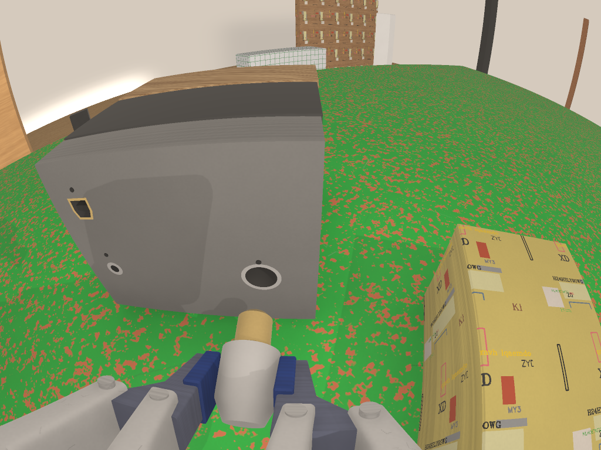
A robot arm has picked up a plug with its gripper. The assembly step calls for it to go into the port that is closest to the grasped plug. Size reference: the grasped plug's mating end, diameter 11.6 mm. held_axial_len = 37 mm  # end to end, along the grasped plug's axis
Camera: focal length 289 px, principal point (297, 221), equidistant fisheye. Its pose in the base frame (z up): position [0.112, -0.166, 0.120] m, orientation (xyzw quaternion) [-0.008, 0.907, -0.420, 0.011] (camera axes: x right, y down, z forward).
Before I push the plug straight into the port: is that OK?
Yes. It's lined up and straight, so slide it straight in.

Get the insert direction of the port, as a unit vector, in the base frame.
[0.00, -1.00, 0.00]

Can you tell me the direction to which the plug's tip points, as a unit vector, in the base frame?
[0.00, -1.00, 0.00]
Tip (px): (256, 315)
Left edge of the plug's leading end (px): (244, 313)
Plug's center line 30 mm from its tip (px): (245, 400)
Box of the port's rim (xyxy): [245, 267, 277, 287]
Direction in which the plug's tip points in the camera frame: [0.02, -0.65, 0.76]
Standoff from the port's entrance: 16.6 mm
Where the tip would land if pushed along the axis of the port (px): (261, 277)
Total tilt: 0 deg
